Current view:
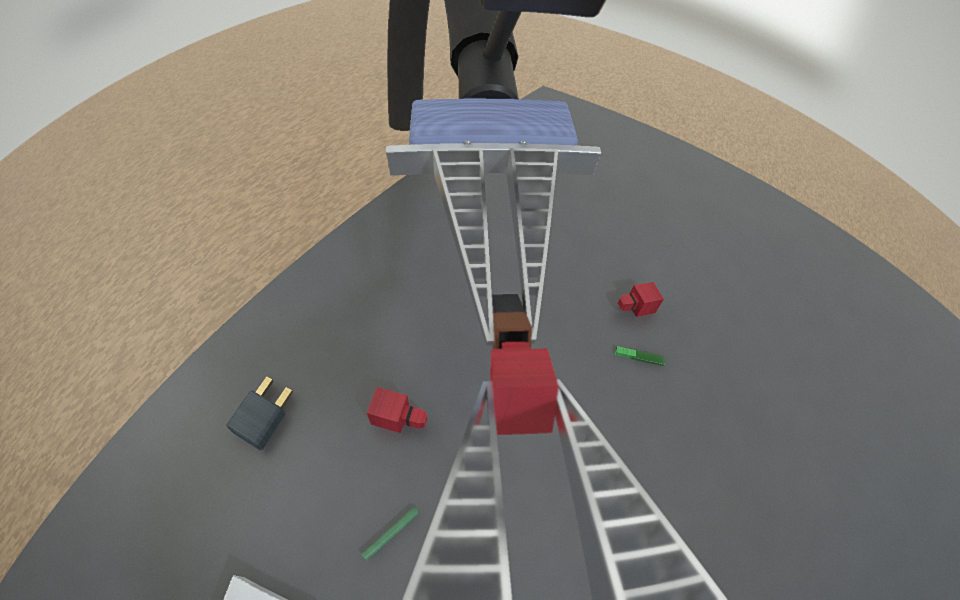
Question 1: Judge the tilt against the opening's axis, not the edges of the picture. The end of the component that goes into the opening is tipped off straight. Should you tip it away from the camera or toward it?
away
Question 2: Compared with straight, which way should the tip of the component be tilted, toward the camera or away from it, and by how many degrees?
Away from the camera, 5°
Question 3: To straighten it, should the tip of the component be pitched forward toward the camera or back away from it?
The tip should be pitched back away from the camera.
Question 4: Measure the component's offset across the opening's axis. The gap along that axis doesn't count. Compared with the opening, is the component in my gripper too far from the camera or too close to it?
It's too far from the camera.
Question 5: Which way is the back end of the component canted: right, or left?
It's canted left.
